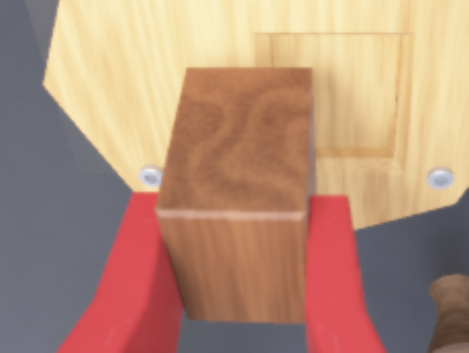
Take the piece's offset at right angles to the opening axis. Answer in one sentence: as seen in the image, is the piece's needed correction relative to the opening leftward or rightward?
Its needed correction is rightward.
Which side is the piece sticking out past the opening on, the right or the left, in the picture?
left
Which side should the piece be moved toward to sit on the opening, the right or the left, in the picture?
right
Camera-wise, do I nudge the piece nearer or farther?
nearer
